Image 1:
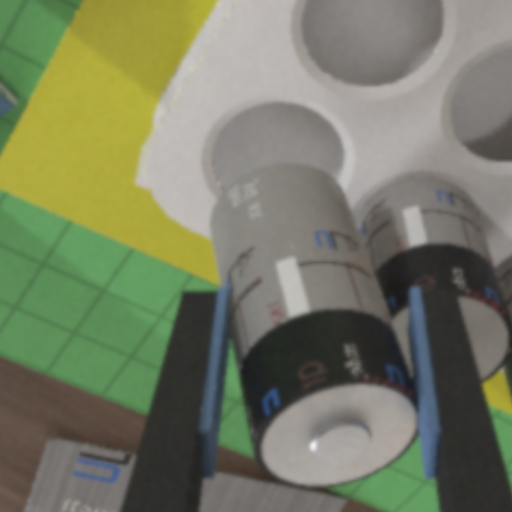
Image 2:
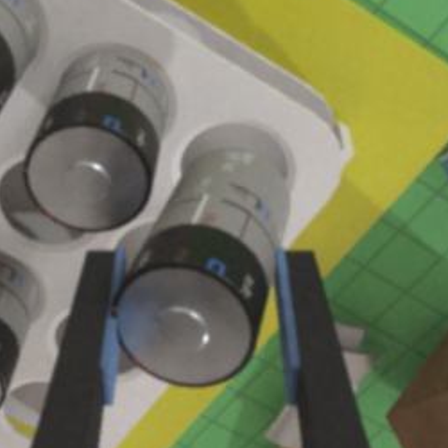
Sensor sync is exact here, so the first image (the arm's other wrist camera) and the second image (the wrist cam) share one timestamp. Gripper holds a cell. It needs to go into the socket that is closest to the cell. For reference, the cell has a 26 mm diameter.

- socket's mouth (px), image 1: (278, 162)
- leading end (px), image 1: (279, 217)
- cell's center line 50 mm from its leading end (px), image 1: (340, 437)
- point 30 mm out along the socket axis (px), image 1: (281, 255)
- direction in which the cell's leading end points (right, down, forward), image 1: [-0.21, -0.62, 0.76]
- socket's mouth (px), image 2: (233, 172)
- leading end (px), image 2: (233, 200)
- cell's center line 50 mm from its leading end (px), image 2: (182, 327)
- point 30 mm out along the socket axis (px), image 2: (231, 244)
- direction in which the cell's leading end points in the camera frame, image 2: [0.21, -0.39, 0.90]
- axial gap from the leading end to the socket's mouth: 15.7 mm
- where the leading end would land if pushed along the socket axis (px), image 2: (234, 165)
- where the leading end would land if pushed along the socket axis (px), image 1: (277, 171)
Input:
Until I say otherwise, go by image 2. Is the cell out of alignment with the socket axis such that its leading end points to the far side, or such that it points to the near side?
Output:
far side
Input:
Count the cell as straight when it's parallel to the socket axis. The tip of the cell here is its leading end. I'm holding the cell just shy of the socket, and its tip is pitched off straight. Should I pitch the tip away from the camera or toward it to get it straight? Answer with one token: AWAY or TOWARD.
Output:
TOWARD
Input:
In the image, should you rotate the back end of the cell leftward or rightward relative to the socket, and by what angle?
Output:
Rightward, 9°
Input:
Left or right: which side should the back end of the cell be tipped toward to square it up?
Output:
Right
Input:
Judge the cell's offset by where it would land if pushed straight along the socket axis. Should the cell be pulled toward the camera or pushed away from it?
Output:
pushed
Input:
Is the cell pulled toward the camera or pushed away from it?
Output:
pulled
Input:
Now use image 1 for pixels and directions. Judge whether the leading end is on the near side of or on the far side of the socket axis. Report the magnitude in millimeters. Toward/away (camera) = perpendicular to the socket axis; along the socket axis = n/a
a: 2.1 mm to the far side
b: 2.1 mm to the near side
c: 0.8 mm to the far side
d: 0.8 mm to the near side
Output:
a
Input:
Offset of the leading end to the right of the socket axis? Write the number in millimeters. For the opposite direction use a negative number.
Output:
-0.2
